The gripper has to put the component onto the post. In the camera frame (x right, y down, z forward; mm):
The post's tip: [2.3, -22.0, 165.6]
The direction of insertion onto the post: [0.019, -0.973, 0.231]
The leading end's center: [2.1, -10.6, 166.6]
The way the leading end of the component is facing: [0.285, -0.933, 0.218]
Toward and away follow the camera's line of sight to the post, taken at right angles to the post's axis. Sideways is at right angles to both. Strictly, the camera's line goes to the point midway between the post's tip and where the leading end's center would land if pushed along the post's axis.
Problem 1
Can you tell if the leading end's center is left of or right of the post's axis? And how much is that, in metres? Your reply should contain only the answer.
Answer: 0.0000 m
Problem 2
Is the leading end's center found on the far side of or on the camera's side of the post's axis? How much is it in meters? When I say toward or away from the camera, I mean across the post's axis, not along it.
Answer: far side, 0.0036 m
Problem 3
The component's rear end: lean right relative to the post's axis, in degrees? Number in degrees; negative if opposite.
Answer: -16
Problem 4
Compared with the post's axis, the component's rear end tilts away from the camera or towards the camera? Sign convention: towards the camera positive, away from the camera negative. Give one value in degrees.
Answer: 0
